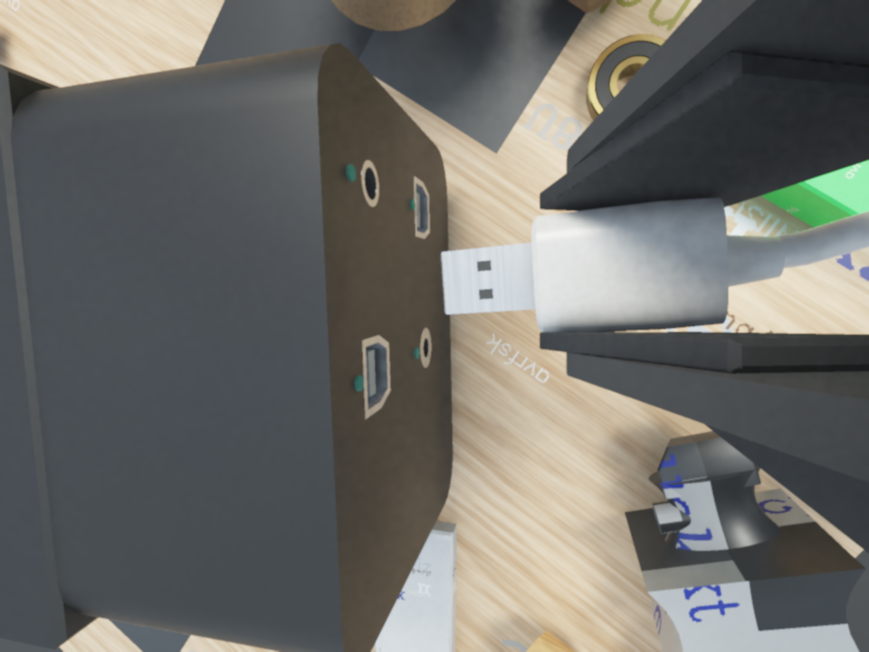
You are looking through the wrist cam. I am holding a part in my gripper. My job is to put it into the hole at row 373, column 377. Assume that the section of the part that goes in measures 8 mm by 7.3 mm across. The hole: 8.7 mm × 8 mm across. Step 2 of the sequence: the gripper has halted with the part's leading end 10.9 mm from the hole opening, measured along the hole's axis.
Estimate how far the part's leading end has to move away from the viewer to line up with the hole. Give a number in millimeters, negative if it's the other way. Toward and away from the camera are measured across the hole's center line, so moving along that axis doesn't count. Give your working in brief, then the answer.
Tip at (450,283), hole at (377,373)
Gap along the axis ≈ 10.9 mm
Pushed straight in, it lands at (375,285)
Its miss has a component of 1.9 px toward the viewer
Scale that way ≈ 2.61 px/mm
Offset = 1.9 / 2.61 = 0.7 mm
Answer: +0.7
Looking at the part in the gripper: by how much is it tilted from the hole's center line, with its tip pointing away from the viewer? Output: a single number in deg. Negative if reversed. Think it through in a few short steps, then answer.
If it were straight, the part would be seen about 77° from end-on
It's seen about 72° from end-on
Its tail end leans 77 - 72 = 5° toward the viewer, so its tip points away from the viewer
Answer: +5
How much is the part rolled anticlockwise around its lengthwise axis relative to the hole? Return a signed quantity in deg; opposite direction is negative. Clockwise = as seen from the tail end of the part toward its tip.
-1
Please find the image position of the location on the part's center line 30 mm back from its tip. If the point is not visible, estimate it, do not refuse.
(698,263)
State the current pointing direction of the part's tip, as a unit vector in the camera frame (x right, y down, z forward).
[-0.94, 0.05, 0.34]
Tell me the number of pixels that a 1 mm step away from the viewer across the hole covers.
2.7
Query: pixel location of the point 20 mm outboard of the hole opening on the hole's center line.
(518,376)
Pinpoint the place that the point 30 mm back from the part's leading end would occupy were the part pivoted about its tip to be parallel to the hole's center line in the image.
(693,278)
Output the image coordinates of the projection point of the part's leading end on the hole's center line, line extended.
(451,374)
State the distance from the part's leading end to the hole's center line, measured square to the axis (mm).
12.5 mm
